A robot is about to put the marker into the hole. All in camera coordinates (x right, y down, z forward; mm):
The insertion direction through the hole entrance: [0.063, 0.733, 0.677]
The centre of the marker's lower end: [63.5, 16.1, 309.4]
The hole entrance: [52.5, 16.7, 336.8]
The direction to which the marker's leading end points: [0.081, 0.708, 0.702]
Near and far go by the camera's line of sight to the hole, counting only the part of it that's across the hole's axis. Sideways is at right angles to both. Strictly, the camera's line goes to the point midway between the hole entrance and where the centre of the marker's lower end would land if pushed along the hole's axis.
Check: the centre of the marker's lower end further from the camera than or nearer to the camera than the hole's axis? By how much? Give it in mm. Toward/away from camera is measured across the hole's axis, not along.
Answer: 17.1 mm nearer
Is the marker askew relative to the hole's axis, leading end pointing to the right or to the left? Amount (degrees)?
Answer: 1° right
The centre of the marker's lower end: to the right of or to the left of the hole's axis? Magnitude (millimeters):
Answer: 15.6 mm right
